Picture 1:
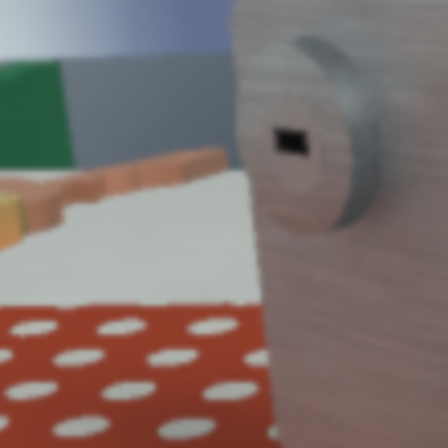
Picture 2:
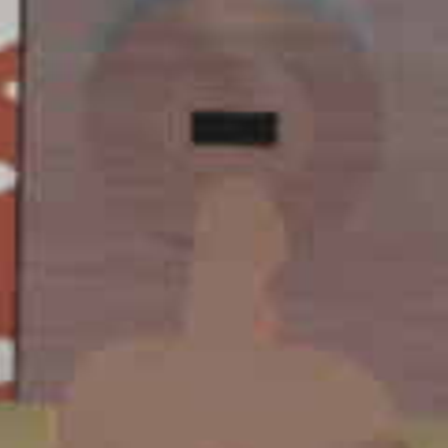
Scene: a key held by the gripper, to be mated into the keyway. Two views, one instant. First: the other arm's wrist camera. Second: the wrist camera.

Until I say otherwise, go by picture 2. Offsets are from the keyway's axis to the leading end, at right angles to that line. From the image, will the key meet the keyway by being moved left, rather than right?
Yes
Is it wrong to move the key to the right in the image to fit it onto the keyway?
Yes
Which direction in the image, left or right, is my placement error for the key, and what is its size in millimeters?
Right, 0.6 mm
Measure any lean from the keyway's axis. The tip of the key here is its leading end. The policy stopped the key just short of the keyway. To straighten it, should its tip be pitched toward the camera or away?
Its tip should be pitched toward the camera.
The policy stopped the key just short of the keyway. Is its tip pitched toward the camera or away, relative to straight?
Its tip is pitched away from the camera.
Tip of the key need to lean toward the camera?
Yes
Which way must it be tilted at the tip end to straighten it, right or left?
left
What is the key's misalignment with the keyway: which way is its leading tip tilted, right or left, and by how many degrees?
Right, 3.4 degrees
